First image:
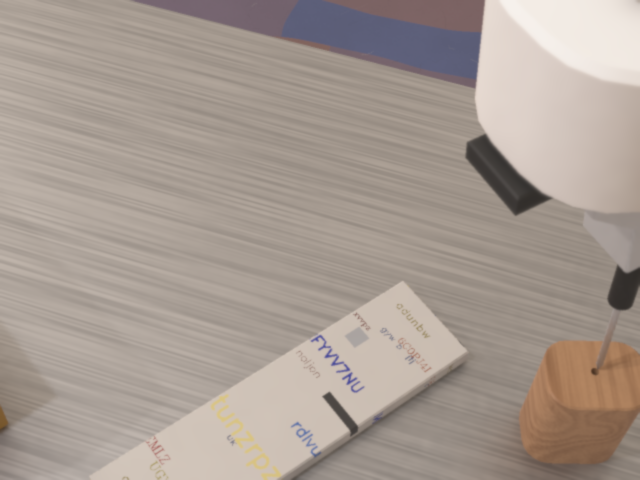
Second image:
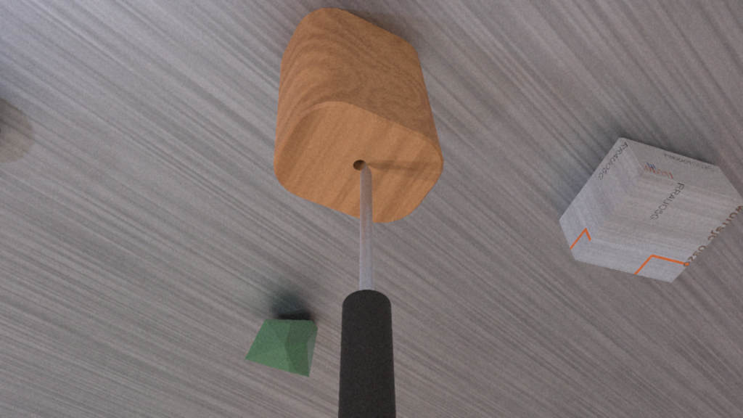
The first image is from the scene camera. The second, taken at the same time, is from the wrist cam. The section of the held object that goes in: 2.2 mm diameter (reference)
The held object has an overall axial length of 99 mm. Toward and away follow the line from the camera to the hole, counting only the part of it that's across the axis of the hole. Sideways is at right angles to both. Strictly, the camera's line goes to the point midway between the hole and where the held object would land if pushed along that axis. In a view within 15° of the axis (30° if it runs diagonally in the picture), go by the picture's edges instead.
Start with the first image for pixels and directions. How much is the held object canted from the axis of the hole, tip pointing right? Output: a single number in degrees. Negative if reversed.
5
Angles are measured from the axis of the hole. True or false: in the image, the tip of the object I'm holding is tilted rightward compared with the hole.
True
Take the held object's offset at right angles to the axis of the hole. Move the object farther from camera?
No
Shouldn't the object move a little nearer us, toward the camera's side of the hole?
Yes
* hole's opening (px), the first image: (594, 371)
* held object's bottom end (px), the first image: (597, 369)
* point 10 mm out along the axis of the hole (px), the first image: (603, 355)
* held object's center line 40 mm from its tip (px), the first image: (621, 297)
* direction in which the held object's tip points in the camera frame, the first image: [0.04, 0.61, 0.80]
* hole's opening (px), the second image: (359, 165)
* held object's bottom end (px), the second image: (366, 164)
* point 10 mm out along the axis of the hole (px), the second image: (362, 197)
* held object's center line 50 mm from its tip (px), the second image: (366, 367)
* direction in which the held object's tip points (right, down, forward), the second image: [-0.01, -0.61, 0.79]
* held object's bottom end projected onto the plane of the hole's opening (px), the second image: (366, 163)
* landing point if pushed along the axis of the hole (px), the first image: (597, 369)
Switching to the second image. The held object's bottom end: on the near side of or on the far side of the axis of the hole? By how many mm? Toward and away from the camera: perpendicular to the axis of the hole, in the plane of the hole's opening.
0 mm
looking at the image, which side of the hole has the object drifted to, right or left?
right
